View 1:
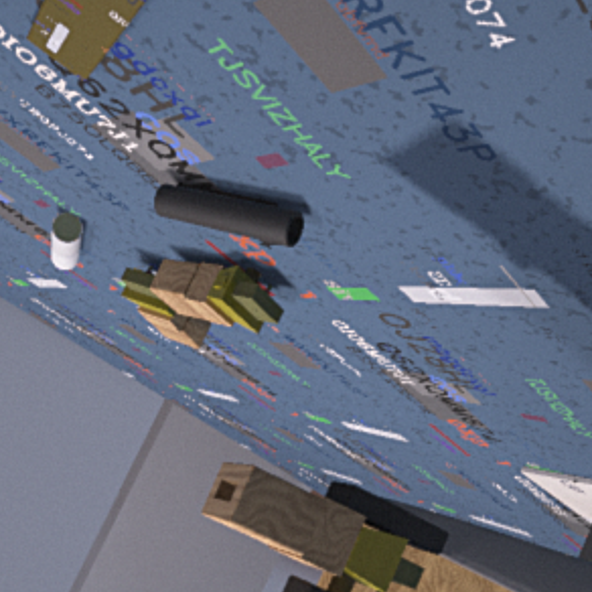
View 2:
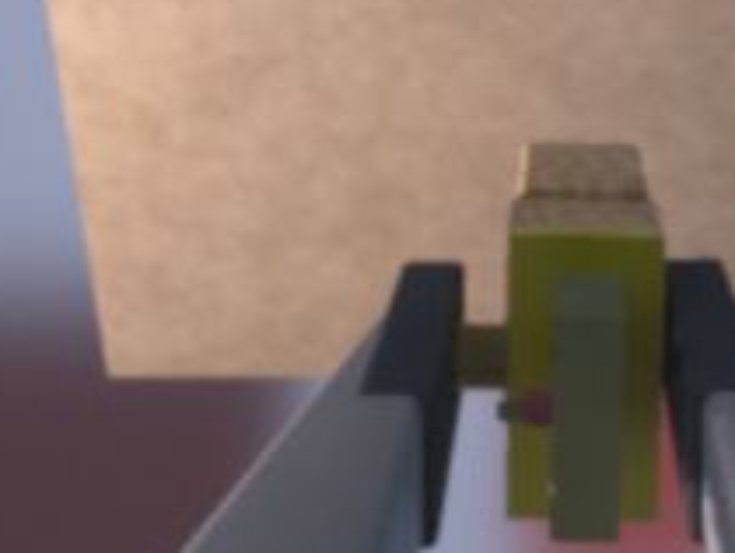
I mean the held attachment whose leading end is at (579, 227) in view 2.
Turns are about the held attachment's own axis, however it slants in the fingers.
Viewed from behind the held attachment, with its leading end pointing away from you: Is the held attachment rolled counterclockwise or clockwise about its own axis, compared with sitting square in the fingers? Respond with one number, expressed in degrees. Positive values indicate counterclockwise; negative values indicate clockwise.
-2
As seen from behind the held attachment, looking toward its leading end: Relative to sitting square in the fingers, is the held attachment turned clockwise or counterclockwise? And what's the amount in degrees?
Clockwise, 2°
